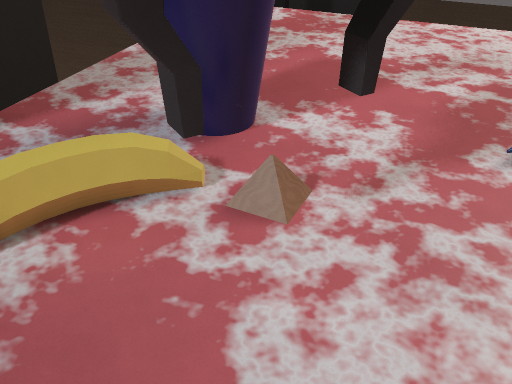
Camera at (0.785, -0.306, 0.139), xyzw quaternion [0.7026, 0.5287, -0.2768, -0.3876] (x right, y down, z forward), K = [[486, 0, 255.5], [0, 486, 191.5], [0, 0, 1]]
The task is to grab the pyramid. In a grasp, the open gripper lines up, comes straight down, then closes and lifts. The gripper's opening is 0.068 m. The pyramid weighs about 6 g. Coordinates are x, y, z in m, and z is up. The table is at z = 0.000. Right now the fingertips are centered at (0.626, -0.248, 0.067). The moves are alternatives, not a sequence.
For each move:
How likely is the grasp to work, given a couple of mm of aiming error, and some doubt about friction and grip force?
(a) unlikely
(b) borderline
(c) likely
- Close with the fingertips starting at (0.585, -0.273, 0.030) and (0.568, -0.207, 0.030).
a
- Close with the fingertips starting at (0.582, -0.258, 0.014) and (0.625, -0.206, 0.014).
b
